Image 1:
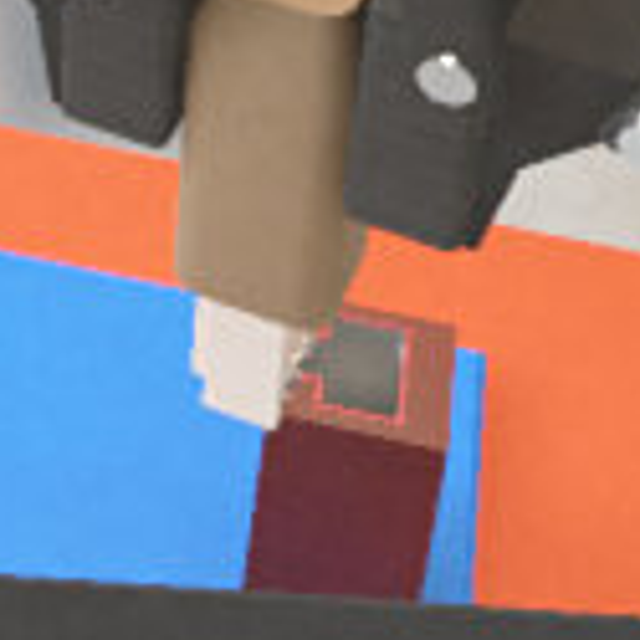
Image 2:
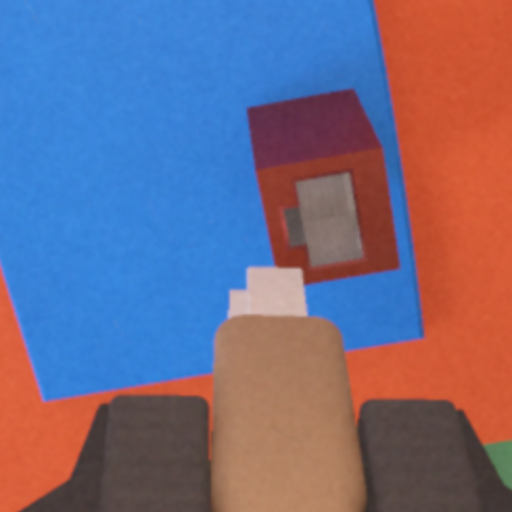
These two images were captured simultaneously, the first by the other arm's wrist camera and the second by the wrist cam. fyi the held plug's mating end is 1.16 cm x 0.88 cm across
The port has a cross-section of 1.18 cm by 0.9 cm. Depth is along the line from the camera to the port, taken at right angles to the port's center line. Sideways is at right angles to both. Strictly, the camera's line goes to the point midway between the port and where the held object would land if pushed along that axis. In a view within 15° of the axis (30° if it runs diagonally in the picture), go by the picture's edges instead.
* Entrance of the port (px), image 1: (363, 367)
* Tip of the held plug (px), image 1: (258, 376)
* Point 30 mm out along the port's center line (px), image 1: (402, 127)
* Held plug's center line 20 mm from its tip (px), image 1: (273, 220)
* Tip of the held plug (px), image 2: (272, 307)
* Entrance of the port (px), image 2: (330, 220)
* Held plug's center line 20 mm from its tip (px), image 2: (278, 394)
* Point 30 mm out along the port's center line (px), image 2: (359, 330)
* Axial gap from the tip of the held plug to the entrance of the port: 4 mm
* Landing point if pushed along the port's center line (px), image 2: (270, 293)
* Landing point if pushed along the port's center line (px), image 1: (253, 409)

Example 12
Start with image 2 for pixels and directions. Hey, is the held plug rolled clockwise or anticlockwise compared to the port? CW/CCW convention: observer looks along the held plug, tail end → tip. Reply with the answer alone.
Clockwise

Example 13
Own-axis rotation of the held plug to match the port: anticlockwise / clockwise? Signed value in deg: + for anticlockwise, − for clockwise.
12

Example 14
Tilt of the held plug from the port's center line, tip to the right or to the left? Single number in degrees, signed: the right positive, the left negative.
1

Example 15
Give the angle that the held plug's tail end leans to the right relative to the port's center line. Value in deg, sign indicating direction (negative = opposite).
-1

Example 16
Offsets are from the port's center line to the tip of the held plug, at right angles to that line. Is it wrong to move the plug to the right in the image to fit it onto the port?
No

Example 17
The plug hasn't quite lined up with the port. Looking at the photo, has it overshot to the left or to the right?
It has overshot to the left.

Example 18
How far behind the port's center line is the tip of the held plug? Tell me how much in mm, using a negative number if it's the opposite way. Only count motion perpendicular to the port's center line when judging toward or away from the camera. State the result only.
9

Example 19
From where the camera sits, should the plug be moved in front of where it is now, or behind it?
in front

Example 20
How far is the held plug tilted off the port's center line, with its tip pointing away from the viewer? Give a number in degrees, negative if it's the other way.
-2

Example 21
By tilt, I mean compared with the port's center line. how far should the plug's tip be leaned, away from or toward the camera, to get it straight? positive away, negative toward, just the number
+2°

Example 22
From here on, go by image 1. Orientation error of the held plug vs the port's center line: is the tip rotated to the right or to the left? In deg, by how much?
1 deg right

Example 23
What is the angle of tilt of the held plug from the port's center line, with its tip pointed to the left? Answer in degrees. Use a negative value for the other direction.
-1
